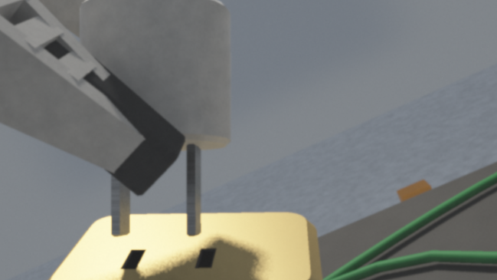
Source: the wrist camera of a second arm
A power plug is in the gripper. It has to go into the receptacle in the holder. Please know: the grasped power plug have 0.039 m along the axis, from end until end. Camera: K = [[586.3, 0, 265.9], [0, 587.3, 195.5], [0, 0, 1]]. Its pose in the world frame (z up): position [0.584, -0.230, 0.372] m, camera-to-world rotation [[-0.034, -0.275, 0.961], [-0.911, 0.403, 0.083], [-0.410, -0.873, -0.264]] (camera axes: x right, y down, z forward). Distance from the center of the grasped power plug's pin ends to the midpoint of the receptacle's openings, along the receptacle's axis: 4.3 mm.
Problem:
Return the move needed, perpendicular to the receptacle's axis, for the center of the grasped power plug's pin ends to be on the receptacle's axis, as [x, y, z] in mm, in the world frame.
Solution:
[-0.1, -1.6, -0.7]
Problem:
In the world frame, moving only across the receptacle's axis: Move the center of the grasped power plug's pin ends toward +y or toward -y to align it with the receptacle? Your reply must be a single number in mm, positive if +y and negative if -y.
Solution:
-1.6
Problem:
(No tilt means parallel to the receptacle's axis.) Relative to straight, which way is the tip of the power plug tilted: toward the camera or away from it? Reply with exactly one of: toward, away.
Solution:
toward
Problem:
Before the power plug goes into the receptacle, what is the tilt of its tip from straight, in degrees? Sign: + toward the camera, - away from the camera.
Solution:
+20.8°
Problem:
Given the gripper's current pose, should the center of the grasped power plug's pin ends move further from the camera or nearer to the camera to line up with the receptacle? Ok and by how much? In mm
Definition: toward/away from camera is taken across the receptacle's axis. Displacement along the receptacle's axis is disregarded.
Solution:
nearer, 0.4 mm
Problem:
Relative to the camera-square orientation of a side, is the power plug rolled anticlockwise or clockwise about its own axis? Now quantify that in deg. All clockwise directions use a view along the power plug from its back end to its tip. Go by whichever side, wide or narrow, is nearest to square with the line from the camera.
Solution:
clockwise, 12.8°
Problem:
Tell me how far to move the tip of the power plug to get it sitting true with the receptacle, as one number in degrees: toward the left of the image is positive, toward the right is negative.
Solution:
-5.6°
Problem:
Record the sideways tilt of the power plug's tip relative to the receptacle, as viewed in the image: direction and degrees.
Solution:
Left, 5.6°
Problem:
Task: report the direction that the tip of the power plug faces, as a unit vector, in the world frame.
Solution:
[-0.29, 0.40, -0.87]
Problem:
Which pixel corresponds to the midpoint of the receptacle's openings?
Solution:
(169, 258)
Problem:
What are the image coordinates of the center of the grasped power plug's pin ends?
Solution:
(157, 235)
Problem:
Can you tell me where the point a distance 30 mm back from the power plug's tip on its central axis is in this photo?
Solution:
(157, 61)
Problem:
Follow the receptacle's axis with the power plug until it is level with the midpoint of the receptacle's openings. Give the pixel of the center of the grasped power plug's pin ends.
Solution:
(159, 258)
